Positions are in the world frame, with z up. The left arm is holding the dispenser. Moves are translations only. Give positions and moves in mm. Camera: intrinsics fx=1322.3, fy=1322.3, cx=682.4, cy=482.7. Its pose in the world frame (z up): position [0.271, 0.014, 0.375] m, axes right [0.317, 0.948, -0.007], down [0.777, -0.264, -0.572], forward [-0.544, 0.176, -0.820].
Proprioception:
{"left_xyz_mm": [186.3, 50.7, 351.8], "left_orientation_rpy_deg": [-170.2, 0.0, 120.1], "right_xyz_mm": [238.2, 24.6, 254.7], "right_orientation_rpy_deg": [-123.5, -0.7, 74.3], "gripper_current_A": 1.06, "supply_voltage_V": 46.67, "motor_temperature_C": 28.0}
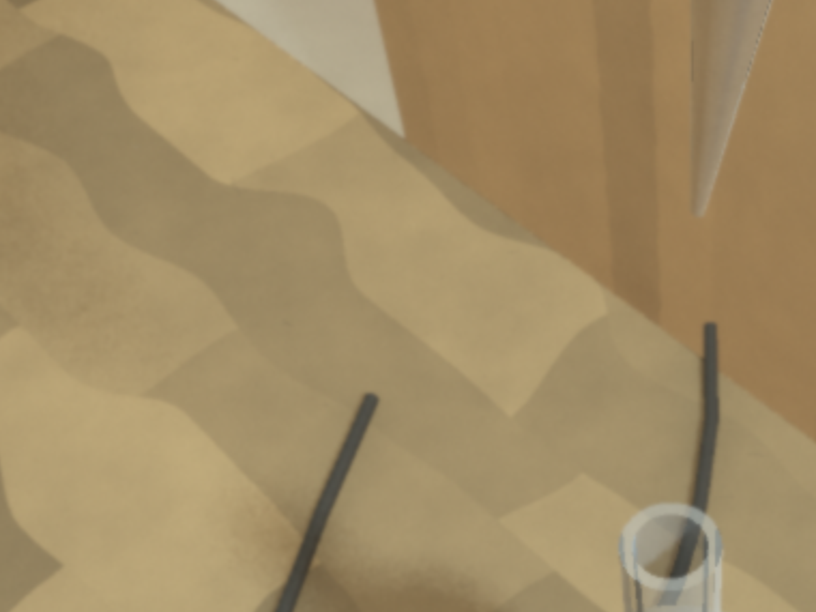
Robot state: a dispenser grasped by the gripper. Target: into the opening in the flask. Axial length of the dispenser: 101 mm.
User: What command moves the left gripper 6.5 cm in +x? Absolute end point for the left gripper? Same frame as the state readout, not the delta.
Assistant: [251.3, 50.7, 351.8]
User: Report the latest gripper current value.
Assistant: 1.06 A
